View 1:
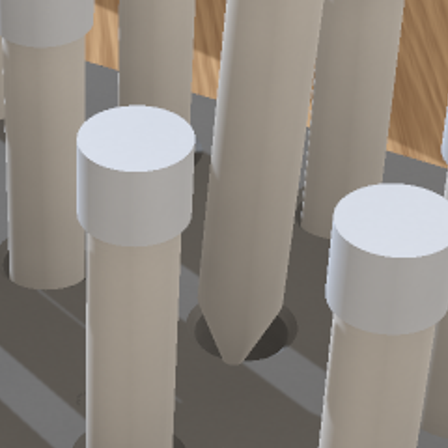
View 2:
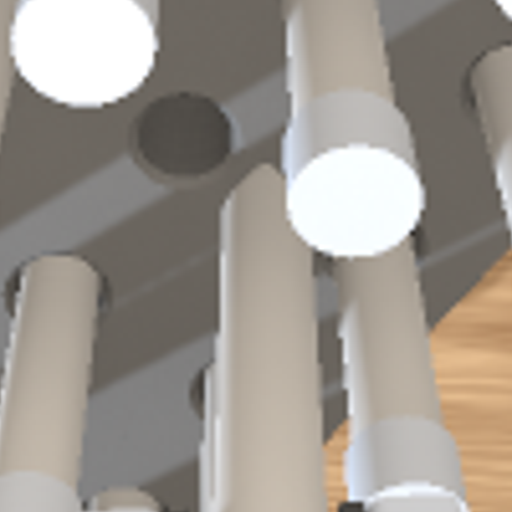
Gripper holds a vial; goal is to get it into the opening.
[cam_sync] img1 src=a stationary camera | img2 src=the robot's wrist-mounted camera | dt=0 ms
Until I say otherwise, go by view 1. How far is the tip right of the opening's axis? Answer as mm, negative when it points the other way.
-0.8

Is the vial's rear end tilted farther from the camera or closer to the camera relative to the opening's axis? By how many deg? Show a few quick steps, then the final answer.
If it were straight, the vial would be seen about 50° from end-on
It's seen about 52° from end-on
Its rear end leans 52 - 50 = 2° farther from the camera, so its tip points closer to the camera
So: 2° farther

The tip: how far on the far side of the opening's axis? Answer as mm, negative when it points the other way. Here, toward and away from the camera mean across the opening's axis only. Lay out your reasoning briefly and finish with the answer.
View 1: tip at (232, 358), opening at (241, 325)
View 2: tip at (265, 172), opening at (185, 142)
Let g be the gap along the axis, d the offset away from view 1's camera, and s the offset to the right in view 1
s ≈ -0.8 mm
In view 1 it looks -4.4 mm out along the axis: 0.78 g + 0.63 d = -4.4
In view 2 it looks 10.5 mm across the axis (right is positive): -0.99 d + 0.13 s = 10.5
Solving: g = 3.0 mm, d = -10.7 mm
So: -10.7
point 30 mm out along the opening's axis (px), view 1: (254, 138)
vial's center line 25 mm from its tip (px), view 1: (251, 198)
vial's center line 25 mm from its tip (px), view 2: (267, 291)
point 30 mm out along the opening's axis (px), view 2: (179, 292)
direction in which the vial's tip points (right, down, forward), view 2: [-0.01, -0.40, 0.92]
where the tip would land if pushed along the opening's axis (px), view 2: (265, 159)
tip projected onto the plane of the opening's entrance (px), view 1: (231, 376)

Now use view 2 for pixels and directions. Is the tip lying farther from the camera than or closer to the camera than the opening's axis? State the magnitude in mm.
2.7 mm farther
